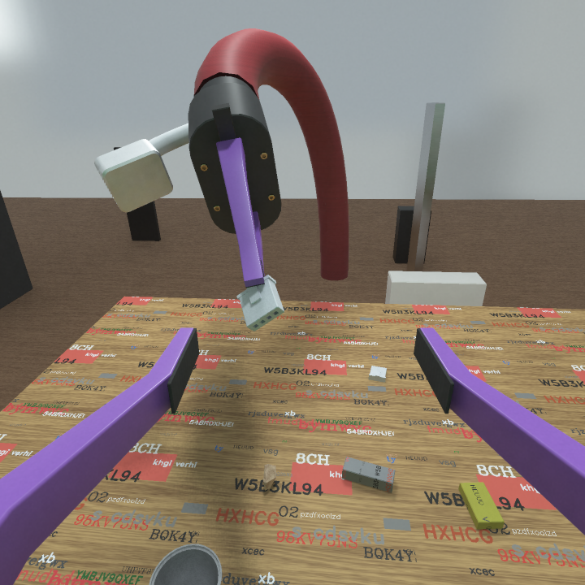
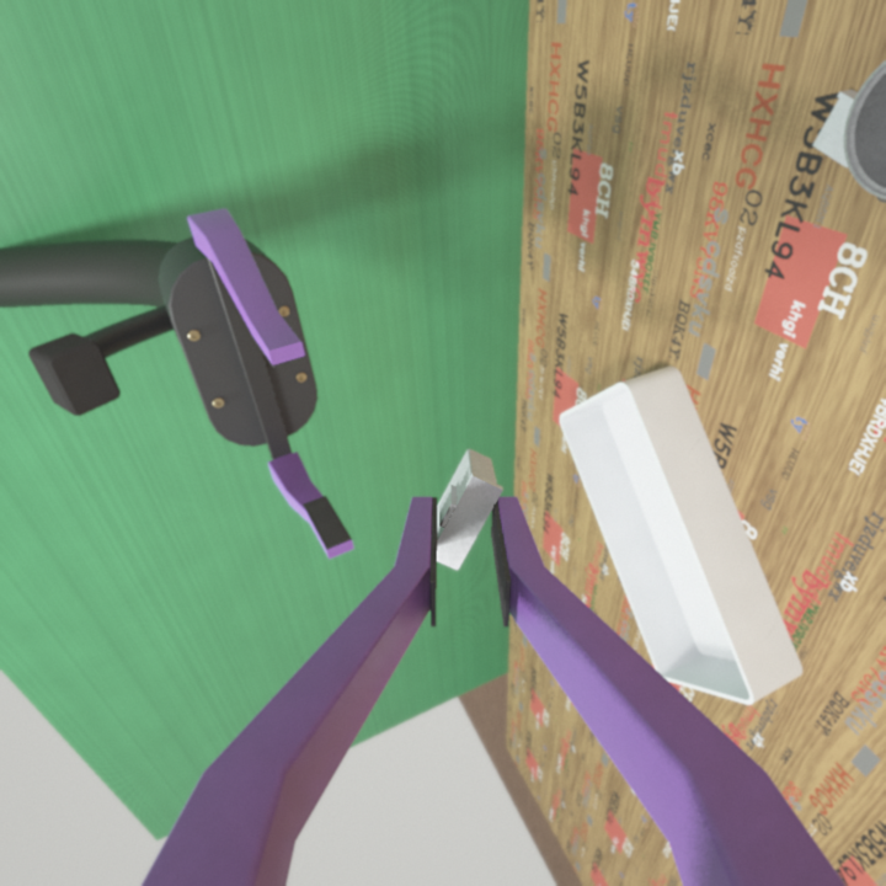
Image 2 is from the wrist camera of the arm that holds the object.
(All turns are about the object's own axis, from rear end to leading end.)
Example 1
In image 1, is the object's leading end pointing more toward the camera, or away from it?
Toward
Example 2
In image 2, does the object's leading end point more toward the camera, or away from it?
Away
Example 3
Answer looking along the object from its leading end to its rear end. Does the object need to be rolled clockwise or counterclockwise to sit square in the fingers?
Clockwise
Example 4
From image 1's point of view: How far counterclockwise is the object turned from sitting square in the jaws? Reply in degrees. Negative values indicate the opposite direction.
26
